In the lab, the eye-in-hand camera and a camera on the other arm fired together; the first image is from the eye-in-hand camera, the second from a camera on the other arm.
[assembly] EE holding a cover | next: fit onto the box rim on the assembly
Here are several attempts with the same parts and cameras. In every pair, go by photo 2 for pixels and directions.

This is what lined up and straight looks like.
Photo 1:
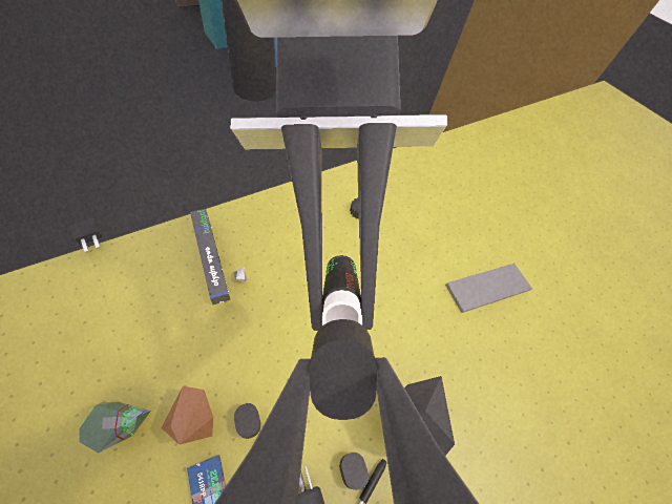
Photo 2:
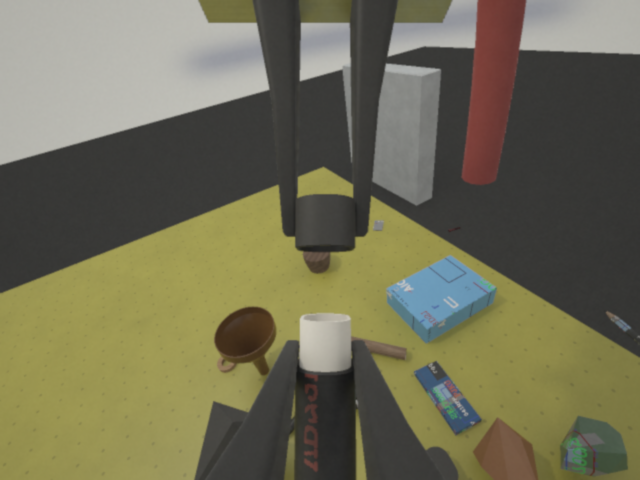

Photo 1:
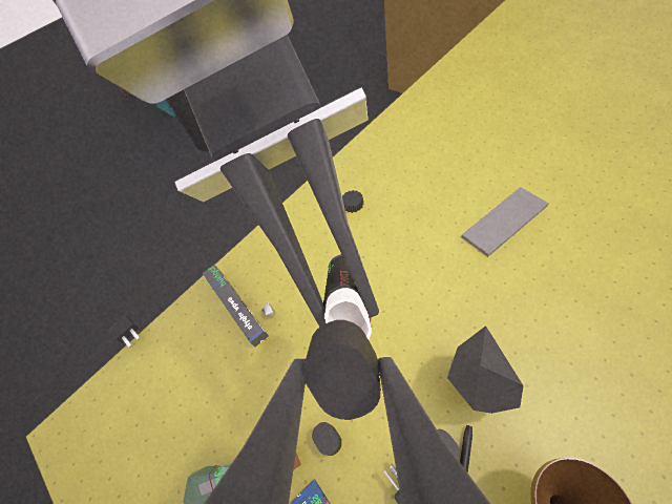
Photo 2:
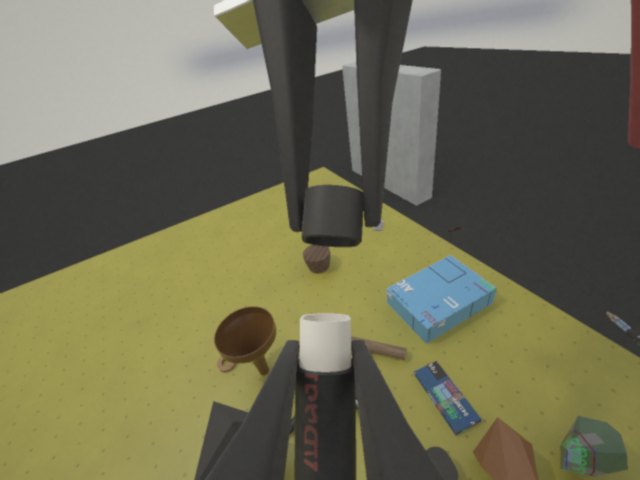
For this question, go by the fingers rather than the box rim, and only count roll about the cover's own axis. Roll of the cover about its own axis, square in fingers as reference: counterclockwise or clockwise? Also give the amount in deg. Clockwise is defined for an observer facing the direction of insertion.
26.8° counterclockwise

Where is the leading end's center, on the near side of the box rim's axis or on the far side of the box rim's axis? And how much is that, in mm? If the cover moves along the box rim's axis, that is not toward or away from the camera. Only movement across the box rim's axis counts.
0.7 mm to the near side

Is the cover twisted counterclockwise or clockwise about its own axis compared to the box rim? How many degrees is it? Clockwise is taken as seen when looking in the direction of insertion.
2.3° counterclockwise

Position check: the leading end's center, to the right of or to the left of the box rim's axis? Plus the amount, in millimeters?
2.1 mm right
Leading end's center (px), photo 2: (330, 242)
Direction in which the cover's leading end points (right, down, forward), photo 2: [-0.07, 0.99, -0.14]
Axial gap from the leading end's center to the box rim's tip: 27.3 mm
